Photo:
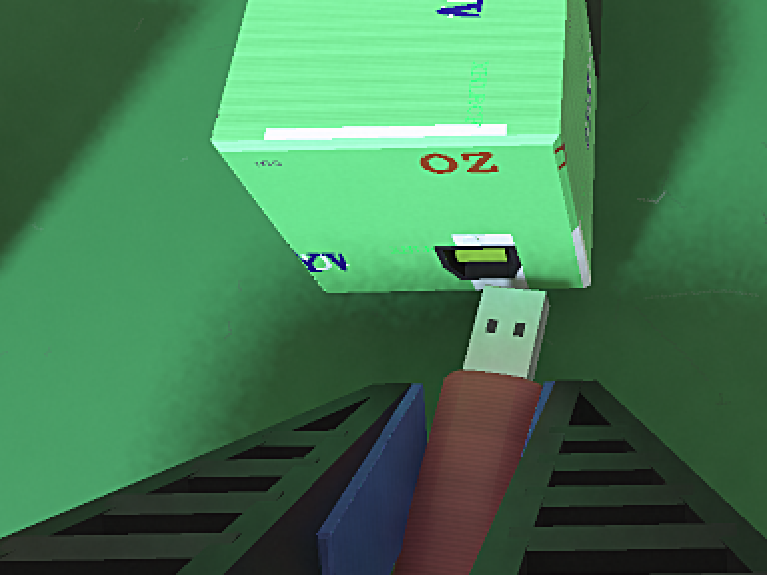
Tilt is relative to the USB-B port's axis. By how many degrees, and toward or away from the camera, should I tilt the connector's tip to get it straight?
3 degrees, away from the camera.
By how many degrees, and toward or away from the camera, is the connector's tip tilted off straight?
3 degrees, toward the camera.
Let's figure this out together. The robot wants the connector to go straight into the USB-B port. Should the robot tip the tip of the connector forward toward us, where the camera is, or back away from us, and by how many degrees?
Back away from us, 3 degrees.
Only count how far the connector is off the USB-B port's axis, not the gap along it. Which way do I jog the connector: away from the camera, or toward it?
toward
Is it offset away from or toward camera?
Away
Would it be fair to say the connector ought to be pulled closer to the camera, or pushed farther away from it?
pulled
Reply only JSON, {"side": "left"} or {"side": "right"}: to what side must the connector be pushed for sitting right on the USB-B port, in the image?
{"side": "left"}
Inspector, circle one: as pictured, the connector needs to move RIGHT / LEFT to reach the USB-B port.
Left
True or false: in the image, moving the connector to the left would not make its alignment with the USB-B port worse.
True
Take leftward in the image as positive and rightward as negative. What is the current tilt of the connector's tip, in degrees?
-9°
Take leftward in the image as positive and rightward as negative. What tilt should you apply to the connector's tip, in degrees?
9°
